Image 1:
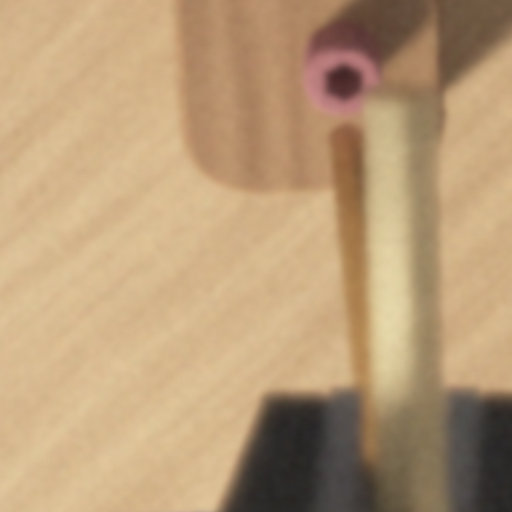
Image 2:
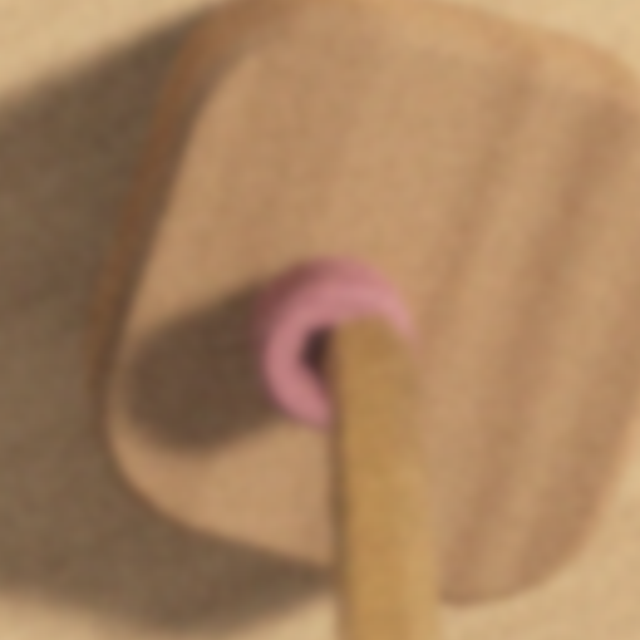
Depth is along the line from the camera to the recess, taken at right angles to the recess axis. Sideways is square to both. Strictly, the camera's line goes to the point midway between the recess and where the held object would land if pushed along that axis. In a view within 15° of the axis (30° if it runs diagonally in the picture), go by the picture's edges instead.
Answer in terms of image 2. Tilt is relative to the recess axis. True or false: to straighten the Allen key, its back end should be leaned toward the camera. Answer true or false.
true
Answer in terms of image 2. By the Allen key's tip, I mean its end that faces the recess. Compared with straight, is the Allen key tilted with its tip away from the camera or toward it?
It's tilted with its tip toward the camera.
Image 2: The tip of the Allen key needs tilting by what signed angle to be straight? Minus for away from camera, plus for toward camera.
-7°
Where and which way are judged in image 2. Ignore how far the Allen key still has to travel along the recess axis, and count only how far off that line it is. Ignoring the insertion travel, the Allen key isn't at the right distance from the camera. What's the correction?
Move it farther from the camera.
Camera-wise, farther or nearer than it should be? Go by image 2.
Nearer
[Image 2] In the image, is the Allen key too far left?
No
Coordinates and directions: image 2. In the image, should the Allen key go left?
Yes
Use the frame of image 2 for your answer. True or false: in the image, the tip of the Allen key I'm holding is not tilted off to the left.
True
